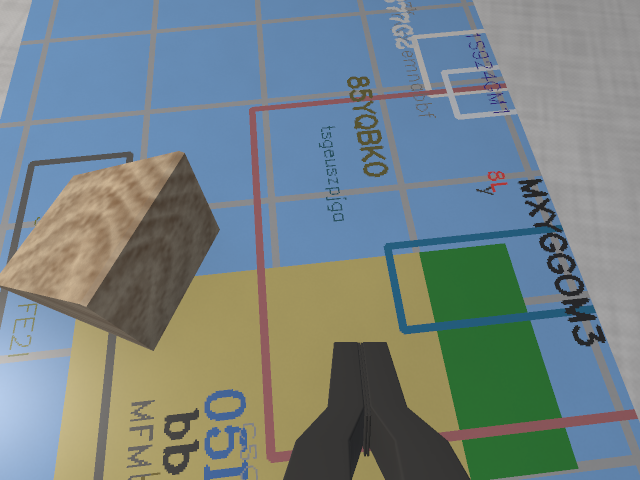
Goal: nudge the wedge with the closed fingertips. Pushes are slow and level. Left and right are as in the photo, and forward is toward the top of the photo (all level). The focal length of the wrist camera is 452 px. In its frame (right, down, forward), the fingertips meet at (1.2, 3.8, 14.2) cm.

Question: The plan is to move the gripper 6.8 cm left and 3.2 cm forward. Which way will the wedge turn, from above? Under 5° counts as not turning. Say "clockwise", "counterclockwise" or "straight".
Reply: straight

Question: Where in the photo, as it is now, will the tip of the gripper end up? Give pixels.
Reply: (159, 267)
